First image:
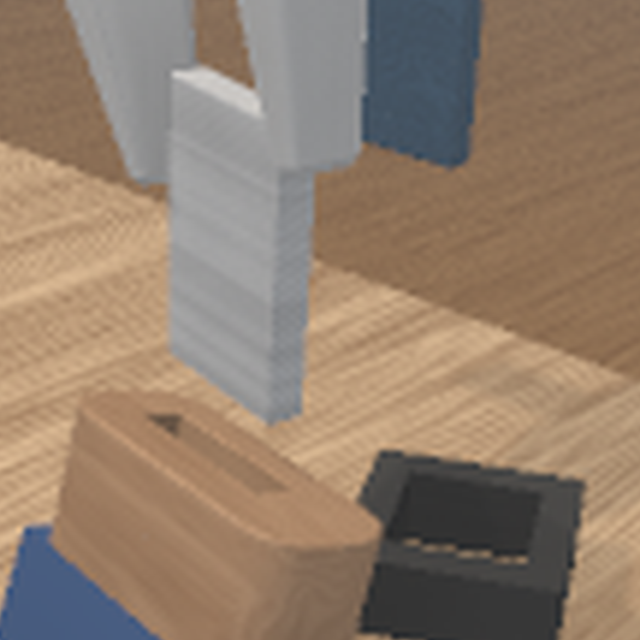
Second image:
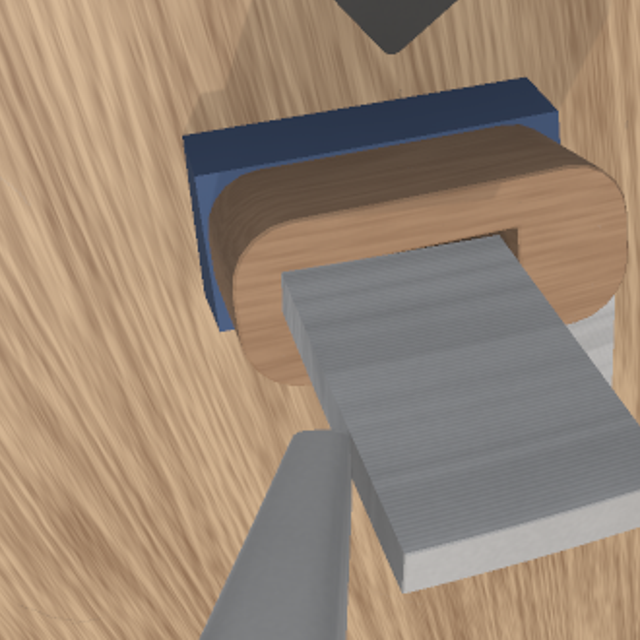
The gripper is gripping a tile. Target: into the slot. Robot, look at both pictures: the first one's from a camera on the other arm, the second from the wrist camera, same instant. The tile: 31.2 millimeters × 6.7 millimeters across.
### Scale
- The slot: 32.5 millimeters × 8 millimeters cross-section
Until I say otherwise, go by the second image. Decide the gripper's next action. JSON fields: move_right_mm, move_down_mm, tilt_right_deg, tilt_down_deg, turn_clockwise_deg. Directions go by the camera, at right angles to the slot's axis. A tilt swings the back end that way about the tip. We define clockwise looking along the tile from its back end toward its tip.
{"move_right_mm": 7.0, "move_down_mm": 4.8, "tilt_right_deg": -2, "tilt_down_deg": -14, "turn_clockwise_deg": -3}
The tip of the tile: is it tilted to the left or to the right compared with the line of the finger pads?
left
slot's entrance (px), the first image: [217, 450]
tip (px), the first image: [232, 383]
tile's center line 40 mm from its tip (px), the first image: [240, 156]
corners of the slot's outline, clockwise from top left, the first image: [143, 413], [181, 412], [295, 489], [257, 492]
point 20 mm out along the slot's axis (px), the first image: [243, 337]
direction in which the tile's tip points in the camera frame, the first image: [-0.06, 0.87, 0.48]
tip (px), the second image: [392, 272]
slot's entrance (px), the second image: [418, 274]
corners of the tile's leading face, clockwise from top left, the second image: [280, 271], [498, 234], [494, 272], [282, 311]
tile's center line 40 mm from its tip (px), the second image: [508, 475]
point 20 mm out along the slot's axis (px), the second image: [466, 328]
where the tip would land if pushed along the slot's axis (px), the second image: [373, 249]
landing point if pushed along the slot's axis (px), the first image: [220, 434]
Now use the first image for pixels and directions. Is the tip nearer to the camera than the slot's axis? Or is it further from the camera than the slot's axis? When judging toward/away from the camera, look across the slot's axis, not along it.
further
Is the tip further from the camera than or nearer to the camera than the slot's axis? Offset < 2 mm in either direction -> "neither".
further
